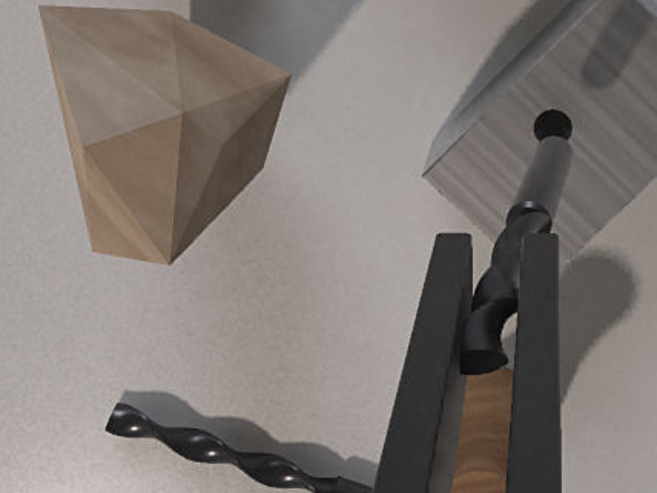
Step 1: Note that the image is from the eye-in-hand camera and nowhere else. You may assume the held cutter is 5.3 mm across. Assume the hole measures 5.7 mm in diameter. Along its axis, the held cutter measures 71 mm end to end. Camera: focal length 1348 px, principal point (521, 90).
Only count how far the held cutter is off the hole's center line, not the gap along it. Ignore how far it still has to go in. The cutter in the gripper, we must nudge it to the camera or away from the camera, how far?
To the camera, 1 mm.

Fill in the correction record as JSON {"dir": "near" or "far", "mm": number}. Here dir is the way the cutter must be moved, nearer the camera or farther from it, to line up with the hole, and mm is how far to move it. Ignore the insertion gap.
{"dir": "near", "mm": 1}

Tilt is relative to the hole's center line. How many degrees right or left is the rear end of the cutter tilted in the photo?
6° left.

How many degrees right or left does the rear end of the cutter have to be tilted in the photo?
6° right.
